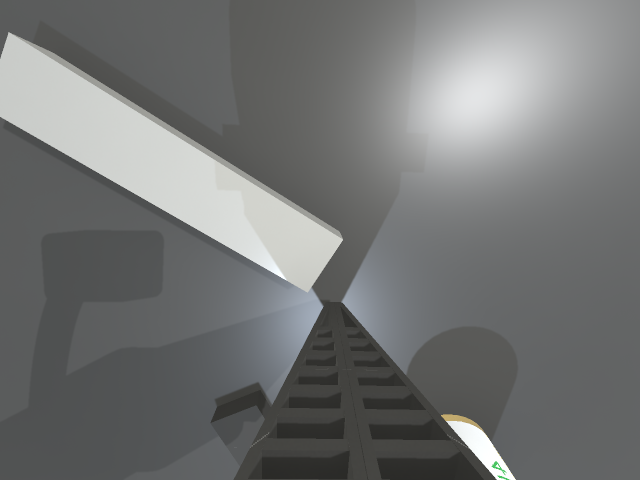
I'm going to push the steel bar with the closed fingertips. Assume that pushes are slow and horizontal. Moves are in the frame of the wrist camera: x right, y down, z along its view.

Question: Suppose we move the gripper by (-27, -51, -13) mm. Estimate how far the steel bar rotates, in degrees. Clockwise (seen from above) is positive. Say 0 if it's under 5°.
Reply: -11

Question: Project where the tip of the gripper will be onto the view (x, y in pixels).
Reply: (282, 221)
